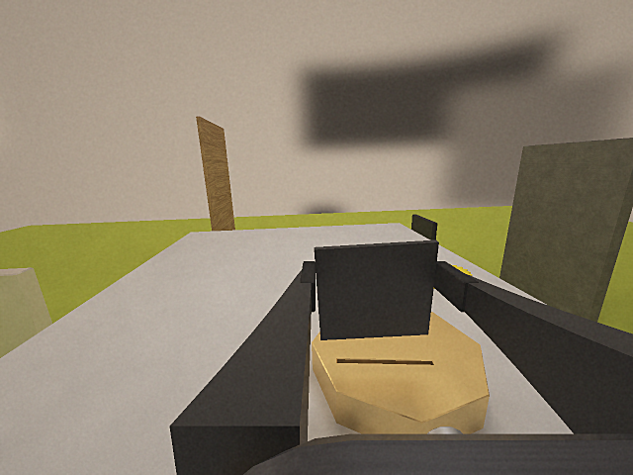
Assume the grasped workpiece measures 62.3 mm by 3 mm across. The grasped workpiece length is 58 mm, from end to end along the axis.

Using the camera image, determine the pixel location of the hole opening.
(384,361)

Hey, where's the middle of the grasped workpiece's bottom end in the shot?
(373,336)

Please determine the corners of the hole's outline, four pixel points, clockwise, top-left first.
(337,358), (432,360), (434,364), (337,362)

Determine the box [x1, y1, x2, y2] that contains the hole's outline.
[337, 358, 434, 364]

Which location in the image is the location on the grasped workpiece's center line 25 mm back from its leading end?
(374,299)

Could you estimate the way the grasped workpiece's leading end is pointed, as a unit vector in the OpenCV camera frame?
[0.06, 0.93, 0.36]

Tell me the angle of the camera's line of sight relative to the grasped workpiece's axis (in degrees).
48

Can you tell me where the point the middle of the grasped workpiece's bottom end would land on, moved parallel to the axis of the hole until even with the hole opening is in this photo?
(372,376)

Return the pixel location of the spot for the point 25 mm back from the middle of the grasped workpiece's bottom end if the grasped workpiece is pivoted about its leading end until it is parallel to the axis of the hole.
(375,297)

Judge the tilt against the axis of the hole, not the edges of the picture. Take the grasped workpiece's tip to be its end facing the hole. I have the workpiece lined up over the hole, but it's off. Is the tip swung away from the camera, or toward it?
Away from the camera.

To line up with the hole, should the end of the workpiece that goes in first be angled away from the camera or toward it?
toward

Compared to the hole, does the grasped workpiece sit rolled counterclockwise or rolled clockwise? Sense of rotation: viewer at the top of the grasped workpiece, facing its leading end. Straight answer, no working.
counterclockwise

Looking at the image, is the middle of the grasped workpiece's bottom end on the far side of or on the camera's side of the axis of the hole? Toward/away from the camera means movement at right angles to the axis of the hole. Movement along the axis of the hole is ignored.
camera's side
